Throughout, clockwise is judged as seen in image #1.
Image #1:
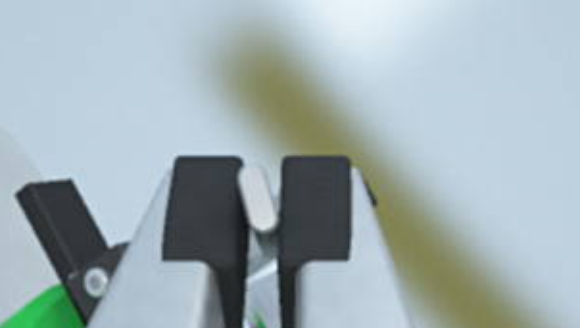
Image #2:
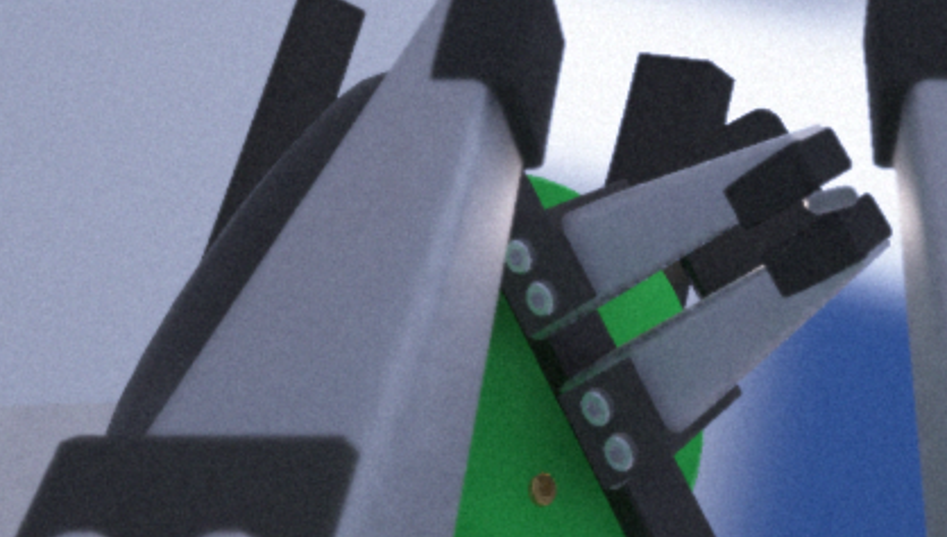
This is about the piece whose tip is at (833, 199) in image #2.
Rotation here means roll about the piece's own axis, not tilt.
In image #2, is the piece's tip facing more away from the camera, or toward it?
Toward

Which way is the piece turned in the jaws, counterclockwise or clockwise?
Counterclockwise

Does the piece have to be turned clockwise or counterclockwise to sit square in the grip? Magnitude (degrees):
Clockwise, 15°
